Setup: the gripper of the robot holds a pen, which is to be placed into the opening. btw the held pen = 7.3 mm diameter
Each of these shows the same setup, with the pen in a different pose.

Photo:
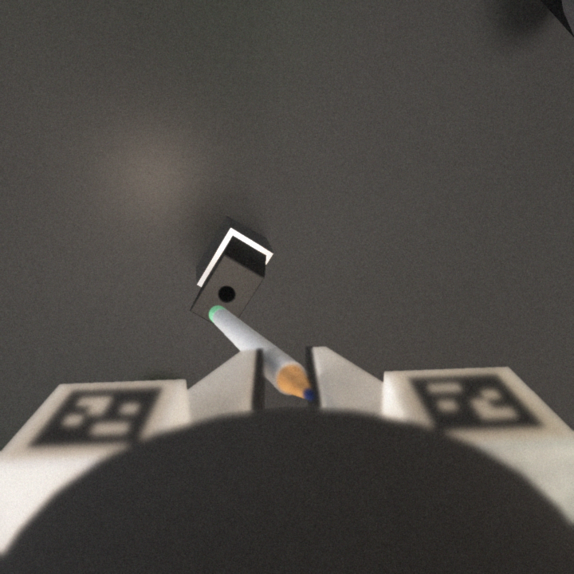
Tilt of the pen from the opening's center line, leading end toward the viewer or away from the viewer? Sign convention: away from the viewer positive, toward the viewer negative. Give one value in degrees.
17.1
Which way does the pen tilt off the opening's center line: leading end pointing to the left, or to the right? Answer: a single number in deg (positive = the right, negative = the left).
-11.5
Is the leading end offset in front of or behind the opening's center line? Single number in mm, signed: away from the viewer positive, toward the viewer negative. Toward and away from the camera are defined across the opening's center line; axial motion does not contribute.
-1.1

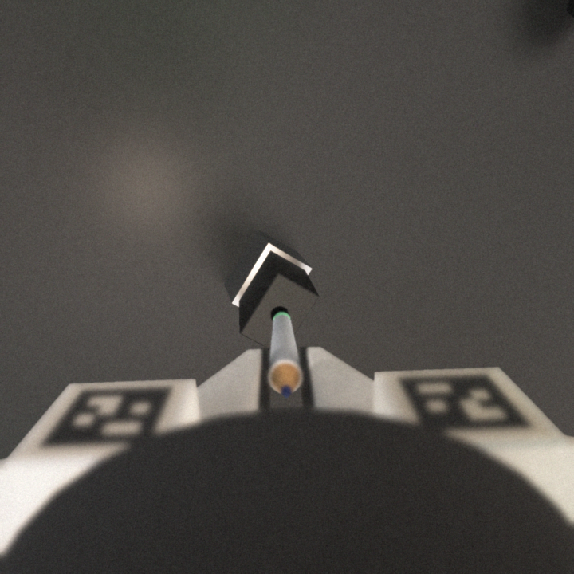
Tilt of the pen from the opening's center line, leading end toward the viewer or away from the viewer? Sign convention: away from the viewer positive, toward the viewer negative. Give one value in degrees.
15.1
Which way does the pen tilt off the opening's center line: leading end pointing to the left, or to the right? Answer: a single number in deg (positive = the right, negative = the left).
1.4
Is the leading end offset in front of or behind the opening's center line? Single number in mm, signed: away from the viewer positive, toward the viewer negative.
-2.2

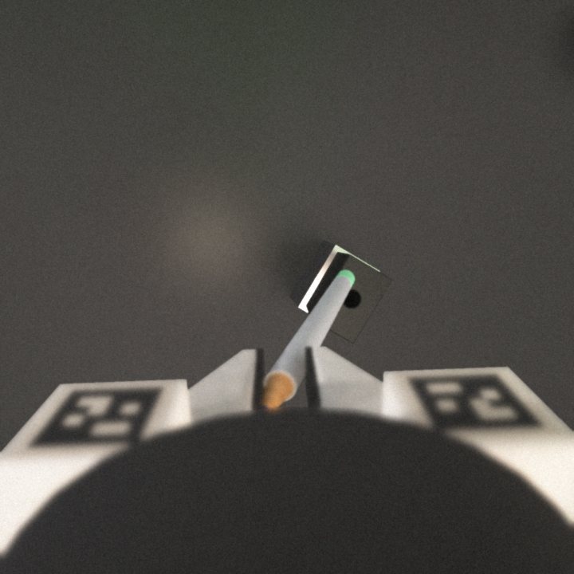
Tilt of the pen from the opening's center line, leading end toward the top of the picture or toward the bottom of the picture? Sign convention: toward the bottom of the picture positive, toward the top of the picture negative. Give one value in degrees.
-9.5
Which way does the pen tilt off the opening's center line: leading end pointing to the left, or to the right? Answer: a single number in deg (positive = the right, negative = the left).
15.8
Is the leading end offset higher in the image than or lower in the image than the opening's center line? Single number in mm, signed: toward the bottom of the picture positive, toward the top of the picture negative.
-10.1
